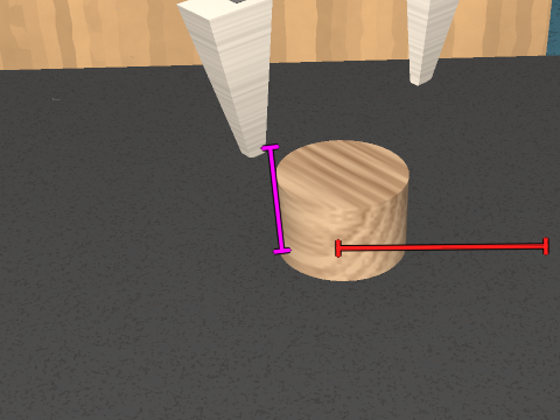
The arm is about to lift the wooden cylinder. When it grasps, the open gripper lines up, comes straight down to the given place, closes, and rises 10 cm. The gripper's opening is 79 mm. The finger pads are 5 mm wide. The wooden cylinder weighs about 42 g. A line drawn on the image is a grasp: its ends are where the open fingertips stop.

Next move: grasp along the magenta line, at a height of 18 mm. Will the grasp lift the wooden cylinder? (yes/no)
no
